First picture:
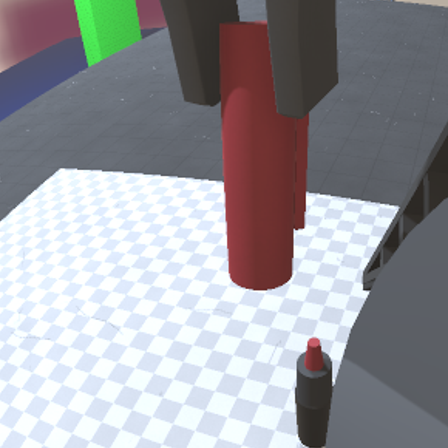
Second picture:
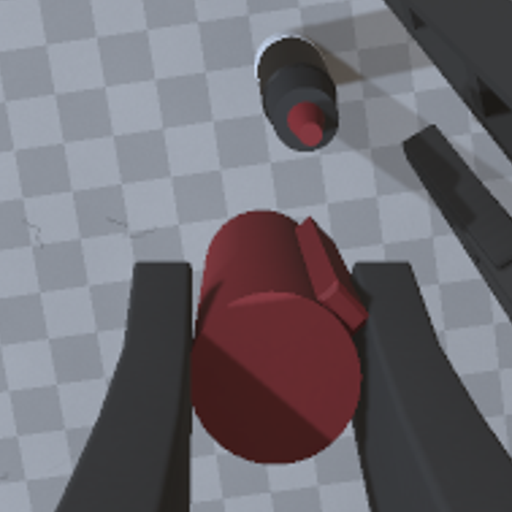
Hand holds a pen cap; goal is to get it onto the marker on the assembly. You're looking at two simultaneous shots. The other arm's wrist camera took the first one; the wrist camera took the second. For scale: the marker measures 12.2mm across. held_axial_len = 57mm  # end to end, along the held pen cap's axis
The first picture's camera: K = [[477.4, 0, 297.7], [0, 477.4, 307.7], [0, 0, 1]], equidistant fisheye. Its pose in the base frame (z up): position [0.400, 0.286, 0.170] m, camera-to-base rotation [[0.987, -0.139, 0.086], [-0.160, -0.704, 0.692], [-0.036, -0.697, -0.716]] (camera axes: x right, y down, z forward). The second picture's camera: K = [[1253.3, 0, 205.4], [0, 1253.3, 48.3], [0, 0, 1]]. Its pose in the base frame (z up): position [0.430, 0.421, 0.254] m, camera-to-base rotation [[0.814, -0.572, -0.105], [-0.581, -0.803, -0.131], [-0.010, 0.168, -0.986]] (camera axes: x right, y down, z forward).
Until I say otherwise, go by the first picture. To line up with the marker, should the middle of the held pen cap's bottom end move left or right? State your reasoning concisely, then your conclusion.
Leading end at (260, 273), marker at (313, 342)
Gap along the axis ≈ 32.3 mm
Pushed straight on, it lands at (271, 357)
Its miss has a component of 43.6 px left
Scale that way ≈ 3.45 px/mm
Offset = 43.6 / 3.45 = 12.6 mm
Answer: right

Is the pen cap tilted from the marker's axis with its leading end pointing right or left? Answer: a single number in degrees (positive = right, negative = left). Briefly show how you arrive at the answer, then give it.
Leading end at (260, 273)
50 mm back along its center line: (258, 57)
If it were straight, that would be at (238, 66)
The difference has a component of 18.8 px right
At about 5.36 px/mm, that's 18.8 / 5.36 = 3.5 mm
Its back end leans asin(3.5 / 50) = 4° that way, so its leading end points left
Answer: -4

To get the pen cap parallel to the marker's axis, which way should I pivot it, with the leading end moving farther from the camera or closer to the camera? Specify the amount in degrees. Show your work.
If it were straight, the pen cap would be seen about 49° from end-on
It's seen about 58° from end-on
Its back end leans 58 - 49 = 9° farther from the camera, so its leading end points closer to the camera
Answer: farther, 9°

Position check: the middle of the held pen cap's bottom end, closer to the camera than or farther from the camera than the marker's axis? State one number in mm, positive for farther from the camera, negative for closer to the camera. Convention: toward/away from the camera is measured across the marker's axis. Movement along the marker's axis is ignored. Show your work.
The first picture: leading end at (260, 273), marker at (313, 342)
The second picture: leading end at (262, 266), marker at (310, 134)
Let g be the gap along the axis, d the offset away from the first picture's camera, and s the offset to the right in the first picture
s ≈ -12.6 mm
In the first picture it looks 16.6 mm out along the axis: 0.64 g + 0.76 d + 0.05 s = 16.6
In the second picture it looks 14.9 mm out along the axis: 0.25 g - 0.95 d - 0.21 s = 14.9
Solving: g = 32.2 mm, d = -4.4 mm
Answer: -4.4
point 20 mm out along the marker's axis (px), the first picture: (312, 293)
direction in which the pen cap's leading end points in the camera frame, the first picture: [-0.03, 0.80, 0.60]
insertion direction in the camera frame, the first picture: [0.04, 0.70, 0.72]
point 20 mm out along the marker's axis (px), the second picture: (320, 167)
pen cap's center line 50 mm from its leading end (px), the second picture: (272, 358)
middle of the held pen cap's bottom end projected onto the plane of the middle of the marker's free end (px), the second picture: (255, 197)
